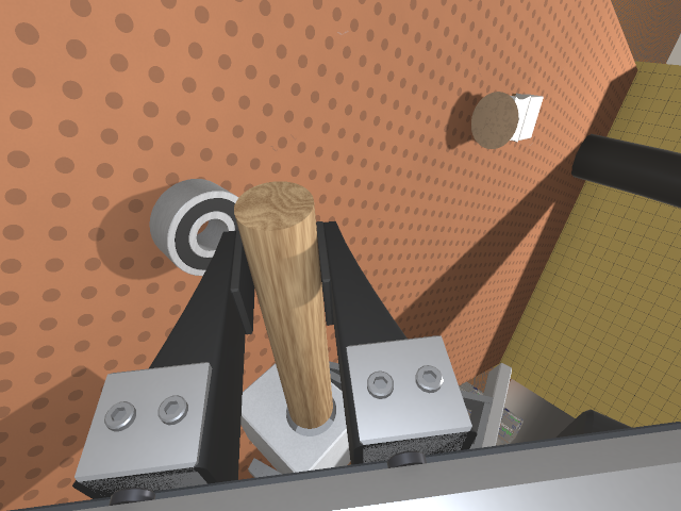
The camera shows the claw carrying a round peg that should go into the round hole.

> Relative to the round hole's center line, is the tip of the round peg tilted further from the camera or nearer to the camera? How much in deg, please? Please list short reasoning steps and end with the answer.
If it were straight, the round peg would be seen about 25° from end-on
It's seen about 25° from end-on
Its tail end leans 25 - 25 = 0°
Answer: 0°
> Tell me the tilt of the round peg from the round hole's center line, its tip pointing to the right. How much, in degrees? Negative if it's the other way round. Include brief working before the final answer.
Tip at [310, 406]
50 mm back along its center line: [298, 337]
If it were straight, that would be at [297, 337]
The difference has a component of 1.1 px to the right
At about 3.18 px/mm, that's 1.1 / 3.18 = 0.3 mm
Its tail end leans asin(0.3 / 50) = 0° that way
Answer: 0
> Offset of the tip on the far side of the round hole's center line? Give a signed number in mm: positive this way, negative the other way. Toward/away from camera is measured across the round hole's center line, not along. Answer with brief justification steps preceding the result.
Tip at [310, 406], round hole at [311, 410]
Gap along the axis ≈ 1.1 mm
Pushed straight in, it lands at [311, 407]
Its miss has a component of 2.7 px further from the camera
Scale that way ≈ 2.37 px/mm
Offset = 2.7 / 2.37 = 1.1 mm
Answer: 1.1
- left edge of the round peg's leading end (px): [289, 411]
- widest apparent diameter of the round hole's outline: 52 px
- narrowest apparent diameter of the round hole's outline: 48 px
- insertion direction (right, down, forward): [0.04, 0.71, 0.71]
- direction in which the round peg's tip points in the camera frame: [0.03, 0.71, 0.71]
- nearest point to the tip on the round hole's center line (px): [310, 409]
